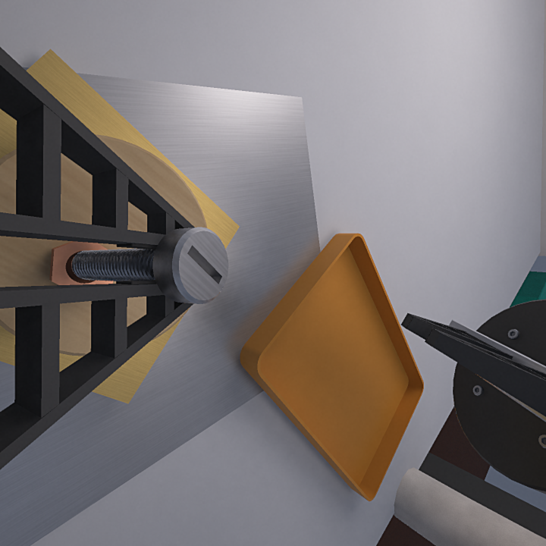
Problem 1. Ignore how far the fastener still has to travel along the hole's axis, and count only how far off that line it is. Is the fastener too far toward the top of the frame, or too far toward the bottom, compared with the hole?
Too far toward the top
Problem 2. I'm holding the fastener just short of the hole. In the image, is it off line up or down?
up
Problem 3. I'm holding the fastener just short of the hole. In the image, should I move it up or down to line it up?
down
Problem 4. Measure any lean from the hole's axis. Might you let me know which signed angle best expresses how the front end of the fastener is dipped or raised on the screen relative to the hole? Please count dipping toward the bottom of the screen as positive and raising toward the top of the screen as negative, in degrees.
+2.6°
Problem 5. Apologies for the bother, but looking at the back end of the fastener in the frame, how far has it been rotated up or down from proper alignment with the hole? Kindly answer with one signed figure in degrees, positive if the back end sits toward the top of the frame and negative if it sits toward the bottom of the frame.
+2.6°
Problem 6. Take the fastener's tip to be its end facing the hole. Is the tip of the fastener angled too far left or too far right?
Too far left
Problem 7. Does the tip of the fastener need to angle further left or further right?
Further right
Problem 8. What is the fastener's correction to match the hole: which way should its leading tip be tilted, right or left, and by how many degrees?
Right, 18.0 degrees
